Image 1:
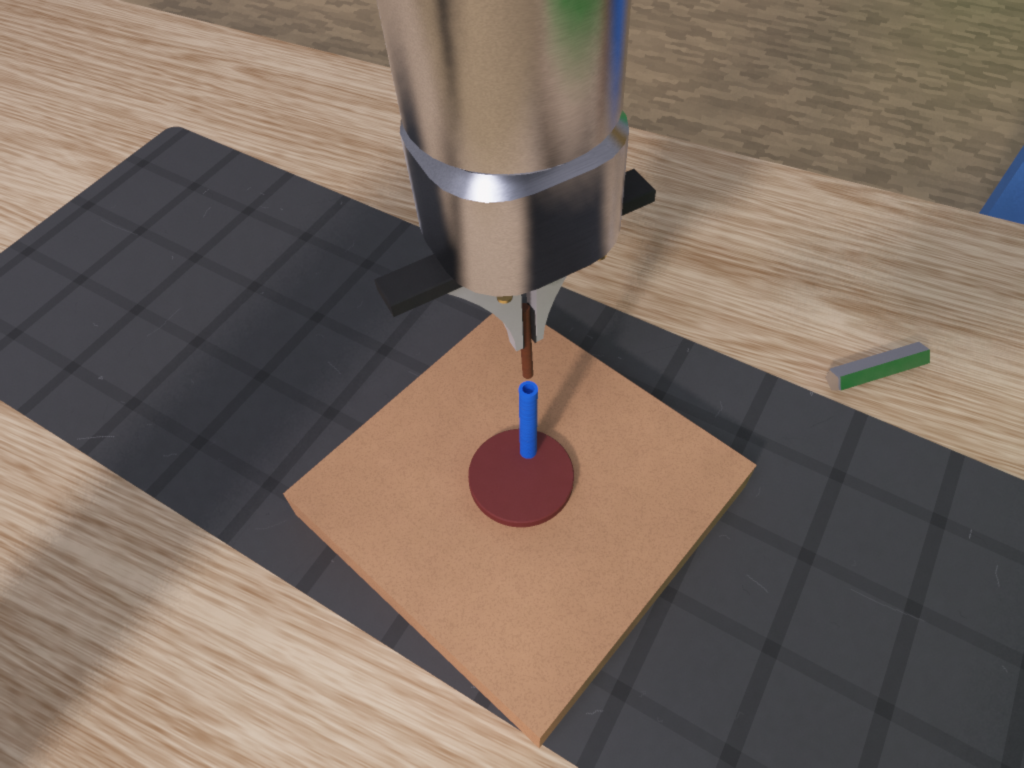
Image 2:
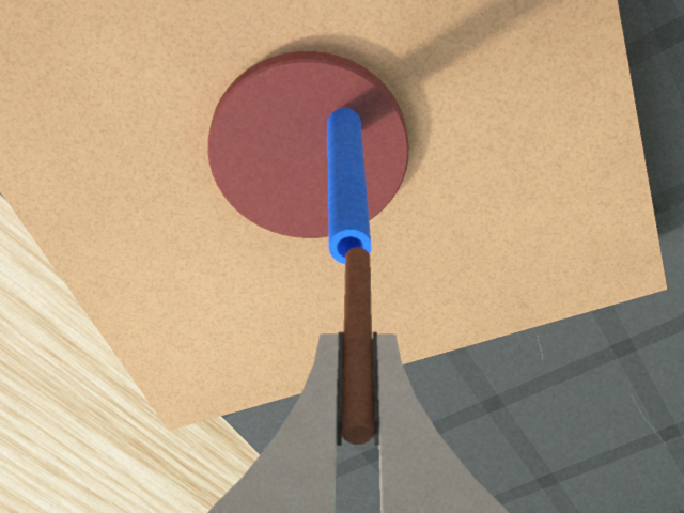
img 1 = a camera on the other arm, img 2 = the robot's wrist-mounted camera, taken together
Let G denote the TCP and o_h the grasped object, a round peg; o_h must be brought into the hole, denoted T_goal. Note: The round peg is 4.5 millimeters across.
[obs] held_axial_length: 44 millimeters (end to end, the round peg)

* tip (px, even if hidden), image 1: [528, 375]
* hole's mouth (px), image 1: [528, 388]
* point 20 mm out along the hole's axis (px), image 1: [528, 360]
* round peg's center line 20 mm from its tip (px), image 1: [526, 345]
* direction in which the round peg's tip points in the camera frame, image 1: [0.06, 0.56, 0.82]
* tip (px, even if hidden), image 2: [357, 256]
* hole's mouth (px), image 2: [350, 247]
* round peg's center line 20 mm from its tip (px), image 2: [357, 326]
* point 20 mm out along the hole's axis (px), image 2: [353, 314]
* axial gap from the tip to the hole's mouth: 6.3 mm
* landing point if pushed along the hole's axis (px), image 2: [356, 237]
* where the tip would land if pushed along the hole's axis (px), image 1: [528, 383]
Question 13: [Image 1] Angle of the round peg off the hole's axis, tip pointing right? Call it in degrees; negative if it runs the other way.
2
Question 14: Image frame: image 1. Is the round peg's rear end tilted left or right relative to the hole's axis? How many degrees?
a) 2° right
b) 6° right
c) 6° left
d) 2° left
d
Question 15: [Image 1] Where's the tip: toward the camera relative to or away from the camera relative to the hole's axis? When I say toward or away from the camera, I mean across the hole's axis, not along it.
away
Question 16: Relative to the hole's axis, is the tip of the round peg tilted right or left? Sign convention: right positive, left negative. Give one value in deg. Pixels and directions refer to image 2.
2
